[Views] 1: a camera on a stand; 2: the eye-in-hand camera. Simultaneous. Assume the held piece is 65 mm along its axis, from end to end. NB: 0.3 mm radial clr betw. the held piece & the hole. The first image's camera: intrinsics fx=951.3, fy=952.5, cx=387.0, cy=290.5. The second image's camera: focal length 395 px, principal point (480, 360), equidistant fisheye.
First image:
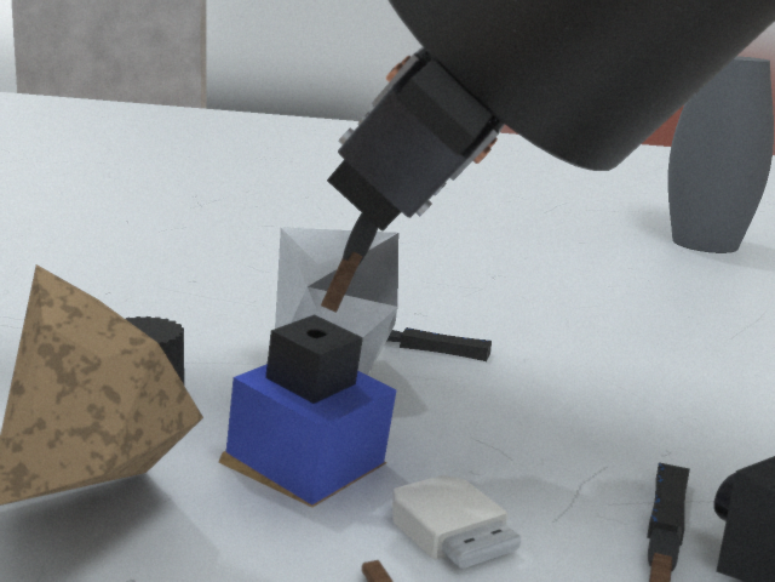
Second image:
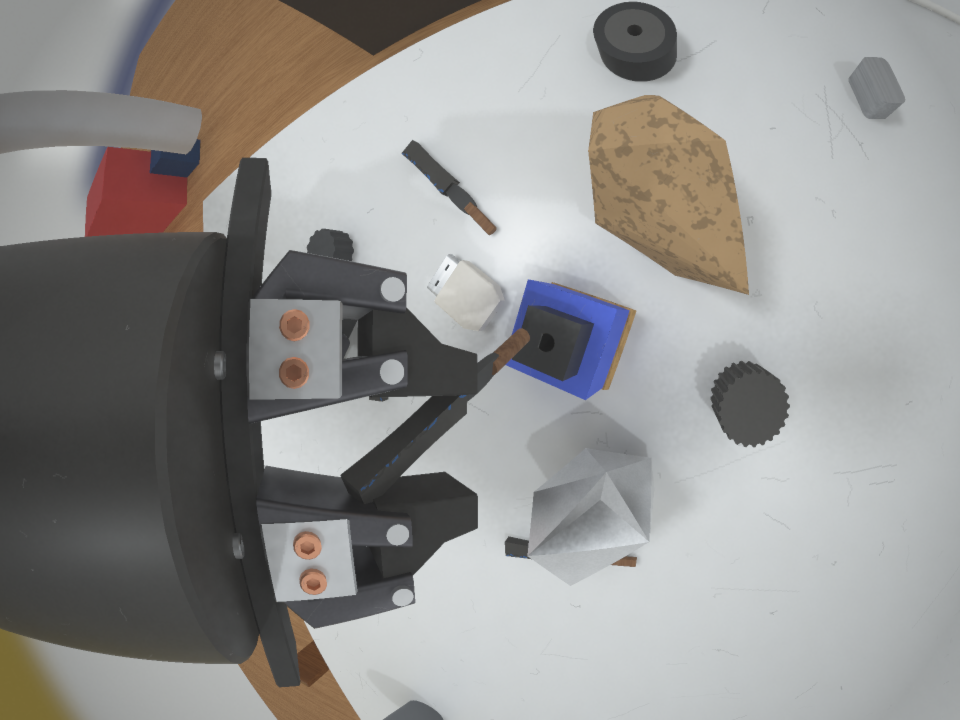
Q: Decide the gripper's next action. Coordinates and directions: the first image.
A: Swing the held piece's tail end 17.1° left and 22.7° towards the camera, pivoting on its tip. Roll it 4.2° counterclockwise, as seen from its tail end. Shift the held piece 2 mm left and 4 mm away from the camera. Then guide it straight in.
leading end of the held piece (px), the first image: (328, 309)
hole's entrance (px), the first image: (317, 333)
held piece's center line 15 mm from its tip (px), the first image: (351, 259)
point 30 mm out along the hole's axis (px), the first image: (330, 233)
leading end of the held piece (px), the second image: (522, 335)
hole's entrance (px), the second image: (545, 342)
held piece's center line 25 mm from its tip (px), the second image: (470, 384)
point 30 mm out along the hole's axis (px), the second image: (498, 351)
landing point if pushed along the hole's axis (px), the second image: (535, 333)
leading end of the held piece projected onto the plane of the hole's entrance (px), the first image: (324, 340)

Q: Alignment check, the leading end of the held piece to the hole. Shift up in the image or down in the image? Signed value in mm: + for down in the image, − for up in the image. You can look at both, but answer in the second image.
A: 3

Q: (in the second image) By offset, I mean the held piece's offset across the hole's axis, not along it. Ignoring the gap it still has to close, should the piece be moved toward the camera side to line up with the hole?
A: Yes

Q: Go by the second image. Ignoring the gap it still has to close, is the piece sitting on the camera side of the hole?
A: No
